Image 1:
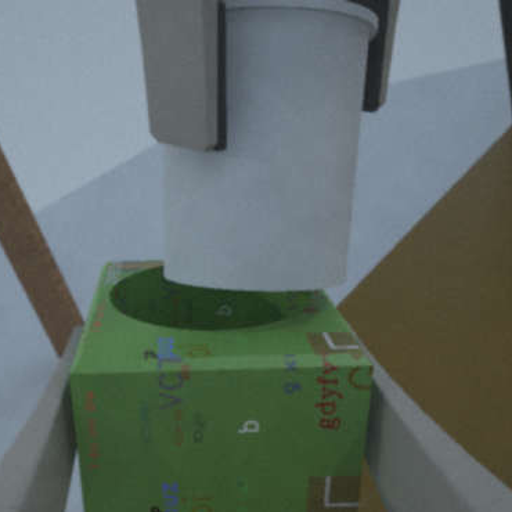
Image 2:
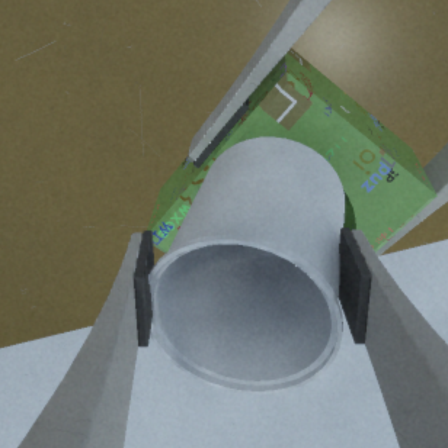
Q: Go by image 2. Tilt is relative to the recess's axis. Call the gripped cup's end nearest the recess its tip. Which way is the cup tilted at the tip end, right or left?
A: Right
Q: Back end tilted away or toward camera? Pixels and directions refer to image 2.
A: away
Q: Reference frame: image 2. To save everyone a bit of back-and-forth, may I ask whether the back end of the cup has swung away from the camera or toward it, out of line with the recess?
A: Away
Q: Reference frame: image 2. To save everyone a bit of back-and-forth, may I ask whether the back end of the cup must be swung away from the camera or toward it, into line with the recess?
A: Toward
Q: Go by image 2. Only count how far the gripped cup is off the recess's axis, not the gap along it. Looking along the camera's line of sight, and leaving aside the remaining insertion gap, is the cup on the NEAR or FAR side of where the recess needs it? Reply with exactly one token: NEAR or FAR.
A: NEAR
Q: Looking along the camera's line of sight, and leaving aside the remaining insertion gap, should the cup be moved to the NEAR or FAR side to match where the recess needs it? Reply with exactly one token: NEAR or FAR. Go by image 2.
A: FAR
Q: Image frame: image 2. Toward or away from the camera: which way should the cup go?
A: Away from the camera
